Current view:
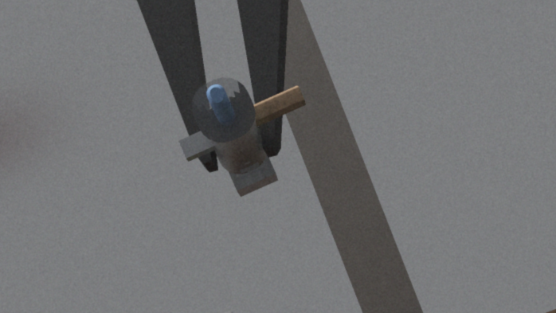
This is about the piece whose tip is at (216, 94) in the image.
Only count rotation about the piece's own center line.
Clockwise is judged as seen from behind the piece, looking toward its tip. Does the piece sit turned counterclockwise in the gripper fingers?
no

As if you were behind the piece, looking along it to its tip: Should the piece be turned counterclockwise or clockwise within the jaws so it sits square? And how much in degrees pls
11 deg counterclockwise

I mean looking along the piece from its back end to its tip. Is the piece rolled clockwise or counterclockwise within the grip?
clockwise
